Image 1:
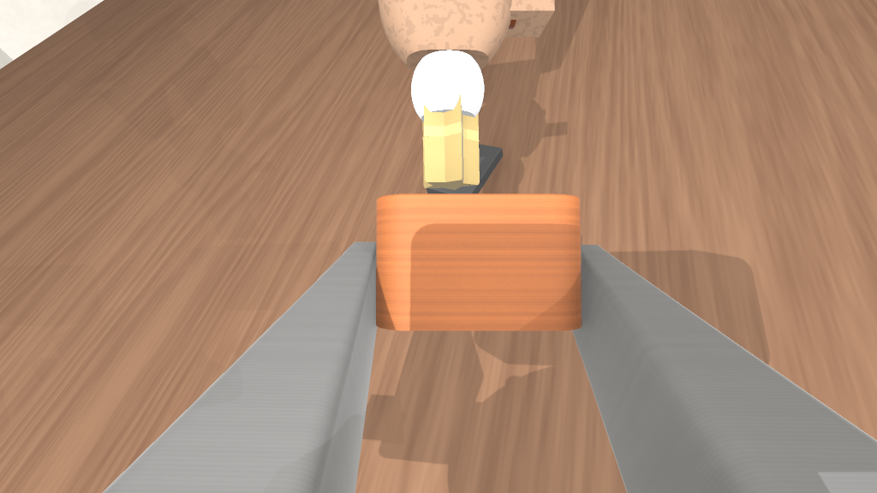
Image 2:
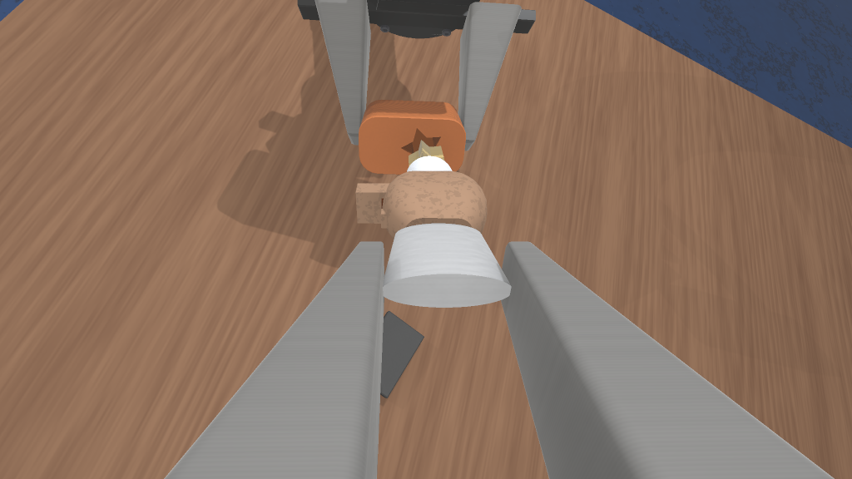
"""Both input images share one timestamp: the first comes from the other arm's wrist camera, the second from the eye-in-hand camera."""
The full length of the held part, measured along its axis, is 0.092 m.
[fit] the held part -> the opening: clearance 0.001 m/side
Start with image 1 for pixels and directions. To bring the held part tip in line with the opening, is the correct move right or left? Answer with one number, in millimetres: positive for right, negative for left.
2
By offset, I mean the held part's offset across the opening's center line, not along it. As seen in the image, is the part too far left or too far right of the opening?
Too far left
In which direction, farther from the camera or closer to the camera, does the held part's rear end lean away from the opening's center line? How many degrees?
0°
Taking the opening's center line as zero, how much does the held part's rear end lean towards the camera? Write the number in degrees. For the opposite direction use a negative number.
0
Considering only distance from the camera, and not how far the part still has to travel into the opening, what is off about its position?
It is too far from the camera
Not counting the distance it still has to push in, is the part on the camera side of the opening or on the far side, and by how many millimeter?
On the far side, 1 mm.
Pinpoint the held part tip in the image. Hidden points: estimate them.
[449, 185]
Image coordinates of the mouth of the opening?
[455, 202]
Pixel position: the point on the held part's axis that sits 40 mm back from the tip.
[446, 32]
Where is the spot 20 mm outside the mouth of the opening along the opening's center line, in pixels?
[455, 123]
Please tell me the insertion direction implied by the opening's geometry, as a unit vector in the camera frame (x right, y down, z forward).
[0.00, 1.00, -0.03]
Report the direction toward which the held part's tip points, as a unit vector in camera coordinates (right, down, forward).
[0.01, 1.00, -0.04]
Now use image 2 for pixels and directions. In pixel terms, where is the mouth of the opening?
[422, 148]
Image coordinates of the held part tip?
[425, 155]
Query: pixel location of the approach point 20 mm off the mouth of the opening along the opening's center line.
[424, 165]
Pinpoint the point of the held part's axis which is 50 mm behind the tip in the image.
[434, 209]
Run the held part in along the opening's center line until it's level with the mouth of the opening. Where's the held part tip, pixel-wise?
[425, 151]
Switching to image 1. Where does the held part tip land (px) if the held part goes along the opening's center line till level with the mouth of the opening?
[449, 203]
